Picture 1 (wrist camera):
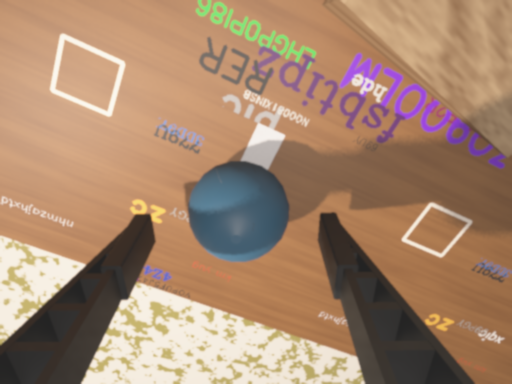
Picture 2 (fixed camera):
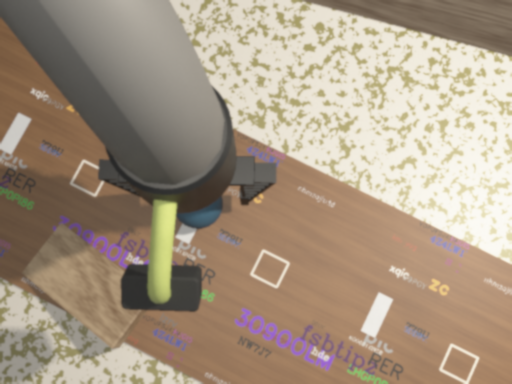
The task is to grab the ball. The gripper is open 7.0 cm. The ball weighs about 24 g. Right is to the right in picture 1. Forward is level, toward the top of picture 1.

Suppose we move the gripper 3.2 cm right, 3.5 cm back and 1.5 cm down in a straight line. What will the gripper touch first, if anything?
Nothing
